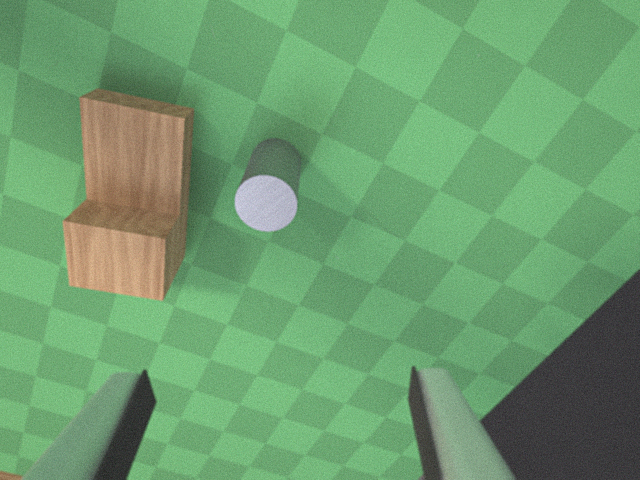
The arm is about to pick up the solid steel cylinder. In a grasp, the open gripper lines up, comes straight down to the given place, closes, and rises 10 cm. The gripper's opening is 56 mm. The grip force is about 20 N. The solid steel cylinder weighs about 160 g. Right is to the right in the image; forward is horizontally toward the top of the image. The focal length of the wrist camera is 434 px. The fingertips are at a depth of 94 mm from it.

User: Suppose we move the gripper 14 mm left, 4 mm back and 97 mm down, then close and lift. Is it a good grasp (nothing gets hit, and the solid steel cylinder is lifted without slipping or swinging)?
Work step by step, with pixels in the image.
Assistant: Open fingertips: (197, 204) and (332, 202)
Their height above the table: 36 mm
Way in: clear.
The fingers overlap it by 9 mm from their tips.
Width at the pads: 23 mm
Once gripped, the pads press on it head-on.
Weight: about 160 g
Center of mass: (271, 181), 4 mm horizontally from the middle of where it's gripped
The pads can hold that.
Answer: Yes.

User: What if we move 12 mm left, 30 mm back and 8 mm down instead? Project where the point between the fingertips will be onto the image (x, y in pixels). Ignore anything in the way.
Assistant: (245, 436)

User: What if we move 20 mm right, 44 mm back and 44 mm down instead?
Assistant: (350, 370)

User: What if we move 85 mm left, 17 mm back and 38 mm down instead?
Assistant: (23, 324)
